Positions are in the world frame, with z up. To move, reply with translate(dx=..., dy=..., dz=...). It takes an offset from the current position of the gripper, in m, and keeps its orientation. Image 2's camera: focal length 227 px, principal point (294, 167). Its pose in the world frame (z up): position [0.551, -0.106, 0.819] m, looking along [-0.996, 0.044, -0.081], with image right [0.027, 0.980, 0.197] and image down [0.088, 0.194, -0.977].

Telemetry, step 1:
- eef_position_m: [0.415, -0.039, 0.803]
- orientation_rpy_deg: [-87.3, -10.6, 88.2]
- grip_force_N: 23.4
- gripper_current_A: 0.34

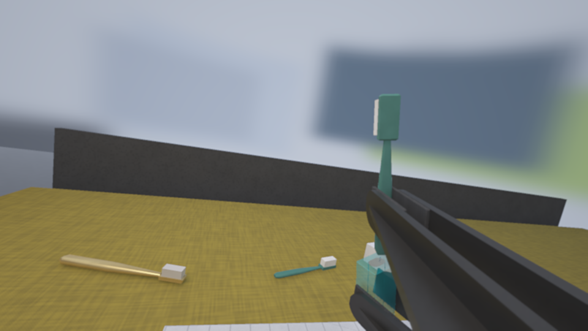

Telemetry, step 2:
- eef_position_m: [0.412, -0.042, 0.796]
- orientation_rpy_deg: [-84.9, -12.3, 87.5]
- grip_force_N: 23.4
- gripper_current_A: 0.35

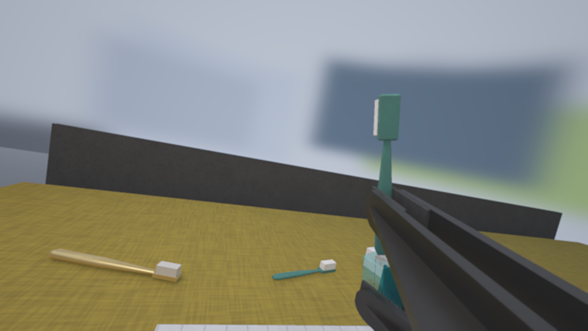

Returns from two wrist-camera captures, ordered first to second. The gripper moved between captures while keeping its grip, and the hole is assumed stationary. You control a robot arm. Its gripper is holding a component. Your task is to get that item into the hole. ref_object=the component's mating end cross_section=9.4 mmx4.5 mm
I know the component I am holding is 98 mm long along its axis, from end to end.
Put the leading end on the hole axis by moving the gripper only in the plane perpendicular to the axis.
translate(dx=0.002, dy=0.001, dz=0.000)

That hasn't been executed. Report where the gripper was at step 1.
[0.415, -0.039, 0.803]

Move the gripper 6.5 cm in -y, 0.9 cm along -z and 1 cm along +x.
translate(dx=0.010, dy=-0.065, dz=-0.009)
